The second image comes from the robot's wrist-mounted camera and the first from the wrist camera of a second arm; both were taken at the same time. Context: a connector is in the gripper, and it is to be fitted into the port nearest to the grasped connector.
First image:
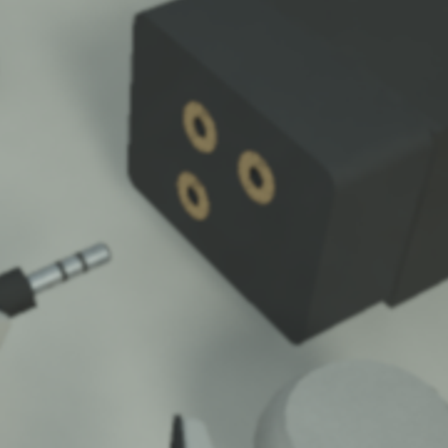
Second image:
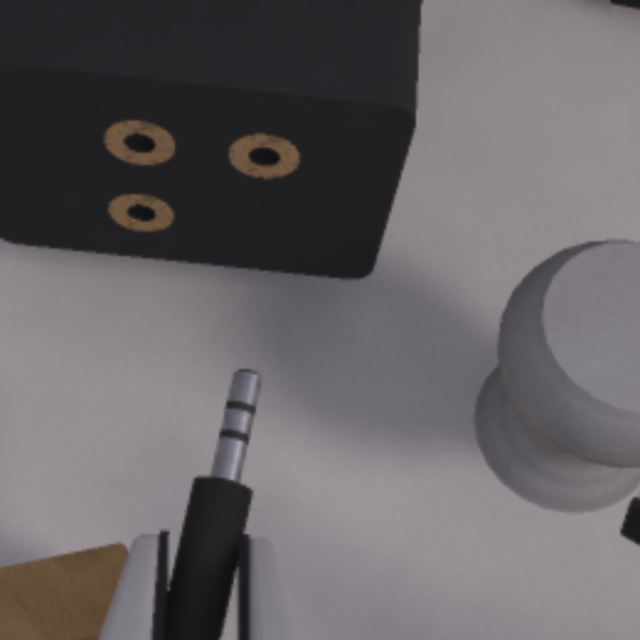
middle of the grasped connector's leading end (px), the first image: (107, 251)
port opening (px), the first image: (256, 177)
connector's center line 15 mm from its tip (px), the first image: (21, 289)
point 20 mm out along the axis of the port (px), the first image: (156, 222)
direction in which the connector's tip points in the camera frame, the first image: [0.89, -0.41, 0.18]
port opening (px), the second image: (264, 156)
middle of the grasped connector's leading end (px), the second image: (248, 372)
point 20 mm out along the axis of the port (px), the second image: (250, 296)
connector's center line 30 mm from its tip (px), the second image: (192, 621)
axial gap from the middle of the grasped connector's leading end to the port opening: 30 mm
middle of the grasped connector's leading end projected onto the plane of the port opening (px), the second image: (268, 160)
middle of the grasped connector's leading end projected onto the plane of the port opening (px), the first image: (257, 183)
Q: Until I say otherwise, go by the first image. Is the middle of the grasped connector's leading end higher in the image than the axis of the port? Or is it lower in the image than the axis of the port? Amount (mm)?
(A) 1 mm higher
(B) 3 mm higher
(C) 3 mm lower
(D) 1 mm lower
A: D
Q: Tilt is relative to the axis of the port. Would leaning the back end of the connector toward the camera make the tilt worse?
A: No
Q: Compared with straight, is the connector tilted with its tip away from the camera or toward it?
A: It's tilted with its tip toward the camera.
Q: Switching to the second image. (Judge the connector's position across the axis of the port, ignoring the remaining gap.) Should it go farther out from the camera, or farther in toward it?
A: Farther in toward the camera, 1 mm.
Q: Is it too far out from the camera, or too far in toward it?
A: Too far out from the camera, 1 mm.
